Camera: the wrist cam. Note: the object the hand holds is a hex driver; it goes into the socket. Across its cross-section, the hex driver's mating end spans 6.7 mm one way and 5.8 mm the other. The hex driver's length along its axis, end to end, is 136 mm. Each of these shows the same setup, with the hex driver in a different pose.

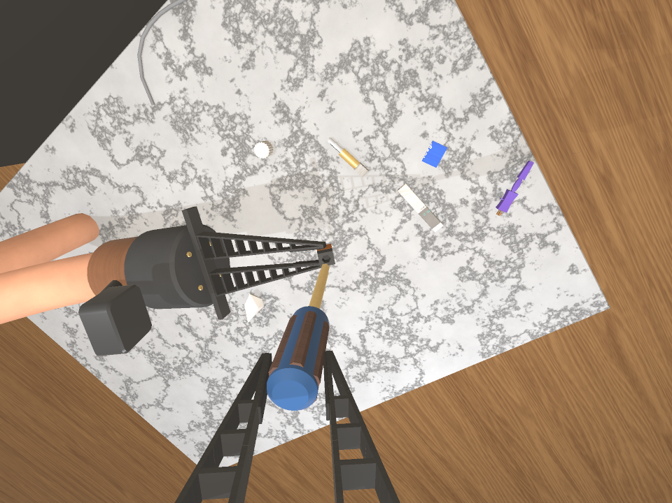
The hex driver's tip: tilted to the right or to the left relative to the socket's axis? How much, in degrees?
Right, 8 deg
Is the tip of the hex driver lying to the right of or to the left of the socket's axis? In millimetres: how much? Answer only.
Left, 1.5 mm
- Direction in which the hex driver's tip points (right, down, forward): [0.07, -0.31, 0.95]
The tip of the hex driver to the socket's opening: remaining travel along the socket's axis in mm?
Unclear at this size: about 6 to 35 mm. A closer look would help.

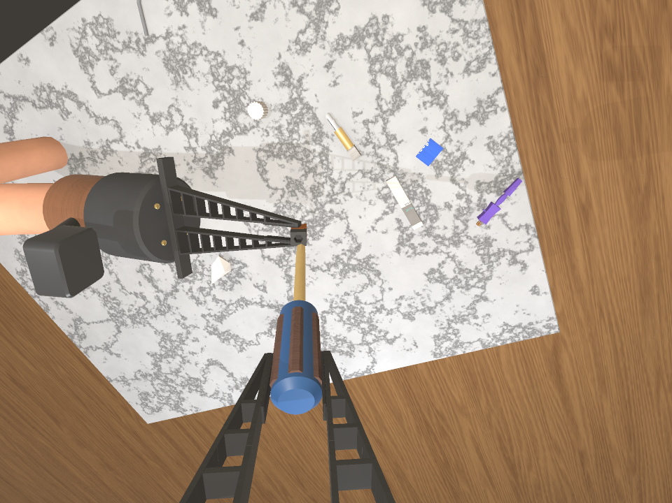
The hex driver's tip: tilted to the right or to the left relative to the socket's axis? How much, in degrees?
Left, 1 deg
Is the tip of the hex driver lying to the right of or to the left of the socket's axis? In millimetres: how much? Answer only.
Right, 2.6 mm
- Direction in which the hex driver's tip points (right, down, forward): [-0.08, -0.44, 0.90]
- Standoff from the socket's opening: 18.8 mm

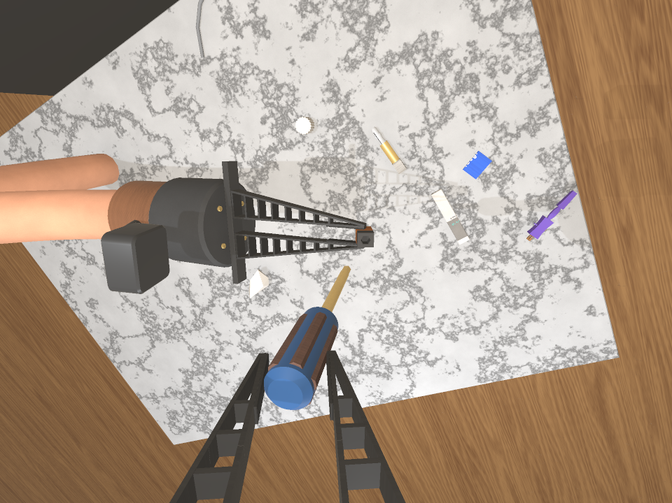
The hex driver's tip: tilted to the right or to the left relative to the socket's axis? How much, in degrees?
Right, 12 deg
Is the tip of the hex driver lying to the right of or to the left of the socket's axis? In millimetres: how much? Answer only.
Left, 19.2 mm
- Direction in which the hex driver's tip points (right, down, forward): [0.20, -0.29, 0.93]
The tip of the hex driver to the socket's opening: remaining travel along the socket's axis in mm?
Unclear at this size: about 0 to 25 mm. A closer look would help.
